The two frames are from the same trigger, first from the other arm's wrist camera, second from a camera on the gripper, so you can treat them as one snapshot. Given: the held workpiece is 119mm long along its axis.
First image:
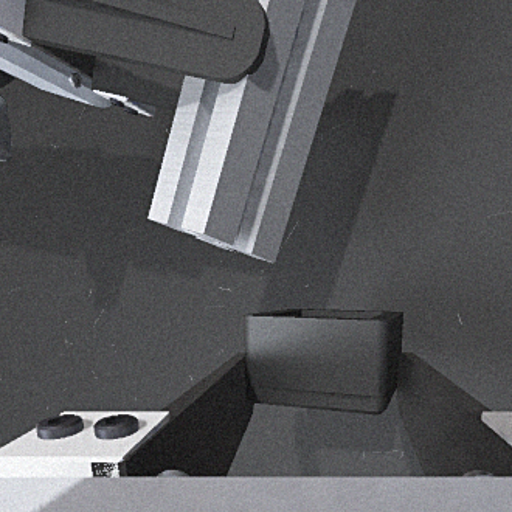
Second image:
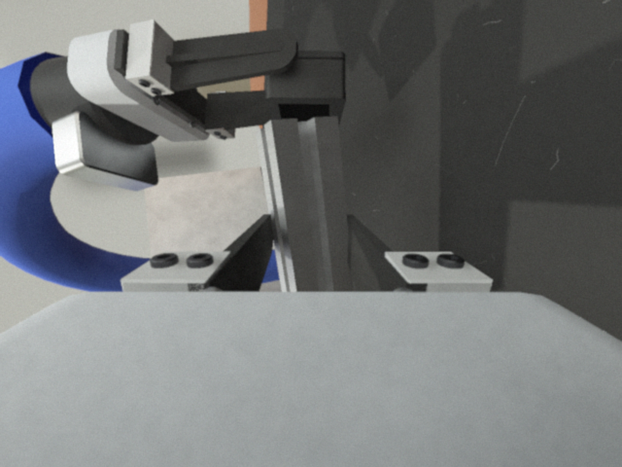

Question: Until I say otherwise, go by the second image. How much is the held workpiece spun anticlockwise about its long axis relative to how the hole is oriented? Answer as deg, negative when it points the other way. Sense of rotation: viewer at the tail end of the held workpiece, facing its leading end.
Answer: -21.6
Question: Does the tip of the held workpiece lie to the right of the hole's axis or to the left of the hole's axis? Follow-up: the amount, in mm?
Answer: 6.5 mm left
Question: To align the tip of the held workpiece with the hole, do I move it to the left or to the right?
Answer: right
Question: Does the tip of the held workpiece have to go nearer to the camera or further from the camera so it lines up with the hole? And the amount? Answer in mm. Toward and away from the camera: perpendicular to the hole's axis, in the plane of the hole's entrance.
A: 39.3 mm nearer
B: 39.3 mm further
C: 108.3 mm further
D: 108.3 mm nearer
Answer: B
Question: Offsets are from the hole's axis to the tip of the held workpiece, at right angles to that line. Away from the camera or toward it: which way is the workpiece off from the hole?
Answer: toward
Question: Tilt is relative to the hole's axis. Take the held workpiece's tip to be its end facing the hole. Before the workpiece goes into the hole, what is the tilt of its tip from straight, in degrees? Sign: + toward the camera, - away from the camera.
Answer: +16.3°
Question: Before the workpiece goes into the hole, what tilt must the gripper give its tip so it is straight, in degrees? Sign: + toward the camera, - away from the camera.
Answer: -16.3°
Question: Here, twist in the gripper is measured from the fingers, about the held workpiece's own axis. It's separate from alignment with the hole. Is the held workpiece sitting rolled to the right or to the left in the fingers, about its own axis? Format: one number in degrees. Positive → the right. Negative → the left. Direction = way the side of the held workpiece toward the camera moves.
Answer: 22.7
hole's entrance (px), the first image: (331, 313)
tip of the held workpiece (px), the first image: (213, 241)
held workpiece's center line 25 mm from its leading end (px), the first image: (234, 165)
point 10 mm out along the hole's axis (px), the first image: (331, 282)
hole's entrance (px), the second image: (306, 117)
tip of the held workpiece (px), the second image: (293, 124)
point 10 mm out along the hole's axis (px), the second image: (306, 133)
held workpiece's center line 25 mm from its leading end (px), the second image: (300, 179)
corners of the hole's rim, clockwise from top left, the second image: (277, 103), (333, 104), (329, 128), (283, 128)
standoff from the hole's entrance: 22.7 mm
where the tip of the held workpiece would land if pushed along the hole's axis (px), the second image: (294, 76)
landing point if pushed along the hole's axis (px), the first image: (215, 310)
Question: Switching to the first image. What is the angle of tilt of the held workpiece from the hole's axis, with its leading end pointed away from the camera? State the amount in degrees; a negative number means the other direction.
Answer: -0.5
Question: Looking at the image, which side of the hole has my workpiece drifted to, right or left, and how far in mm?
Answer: Left, 38.4 mm
